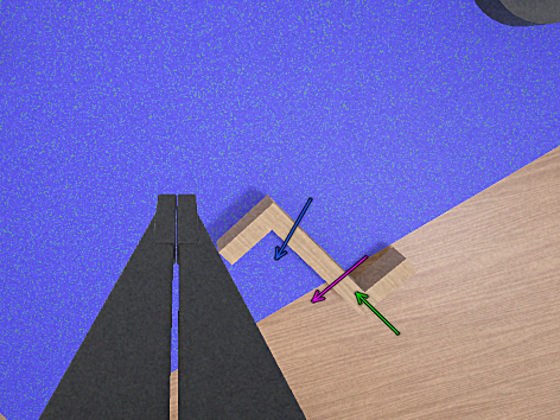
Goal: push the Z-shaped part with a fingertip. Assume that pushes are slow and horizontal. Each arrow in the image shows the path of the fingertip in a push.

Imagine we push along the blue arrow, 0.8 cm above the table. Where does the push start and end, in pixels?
From (310, 199) to (276, 258)

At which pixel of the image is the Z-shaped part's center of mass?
(315, 255)

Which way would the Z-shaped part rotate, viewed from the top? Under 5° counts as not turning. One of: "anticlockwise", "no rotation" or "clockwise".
anticlockwise
